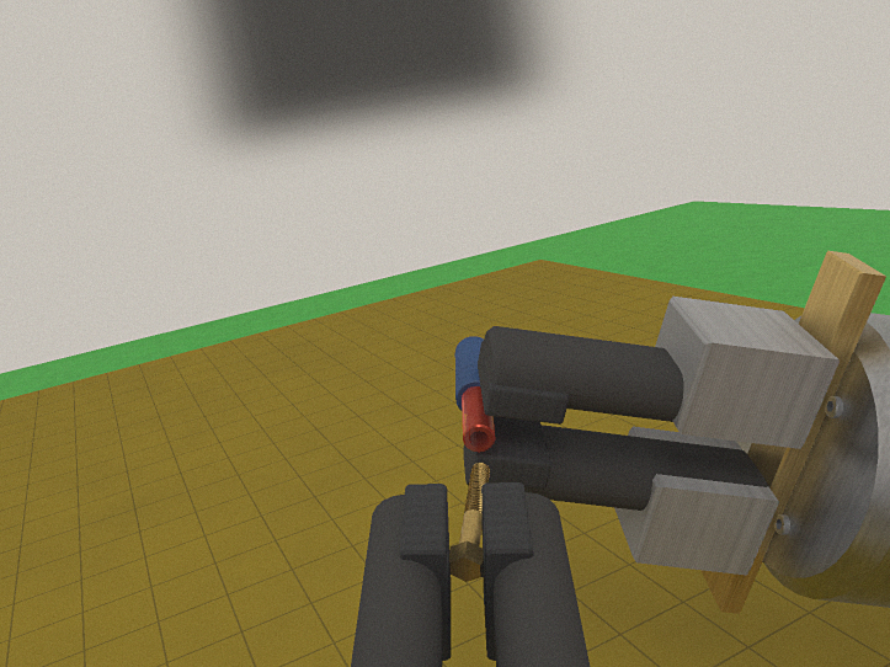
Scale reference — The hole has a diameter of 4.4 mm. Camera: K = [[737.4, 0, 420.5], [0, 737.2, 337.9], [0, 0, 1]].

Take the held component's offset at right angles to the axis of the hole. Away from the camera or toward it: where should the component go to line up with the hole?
Toward it

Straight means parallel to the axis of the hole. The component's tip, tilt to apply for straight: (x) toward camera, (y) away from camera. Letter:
y

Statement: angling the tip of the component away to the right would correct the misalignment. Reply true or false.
false
